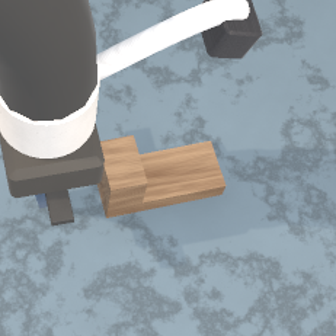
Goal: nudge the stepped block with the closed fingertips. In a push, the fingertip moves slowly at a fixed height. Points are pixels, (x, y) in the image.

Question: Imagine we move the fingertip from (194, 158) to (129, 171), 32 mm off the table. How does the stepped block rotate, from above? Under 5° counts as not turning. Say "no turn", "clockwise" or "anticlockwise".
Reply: no turn
